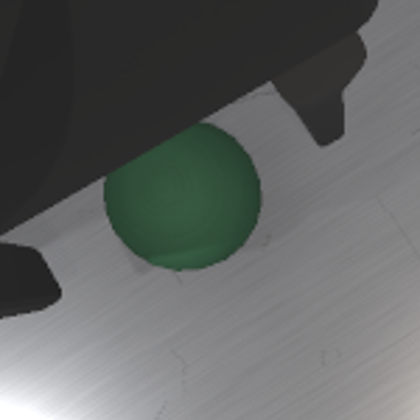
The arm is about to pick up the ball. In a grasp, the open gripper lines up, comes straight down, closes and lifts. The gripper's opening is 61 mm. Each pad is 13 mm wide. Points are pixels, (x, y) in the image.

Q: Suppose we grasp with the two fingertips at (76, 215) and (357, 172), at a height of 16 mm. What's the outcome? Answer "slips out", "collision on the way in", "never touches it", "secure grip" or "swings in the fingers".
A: secure grip
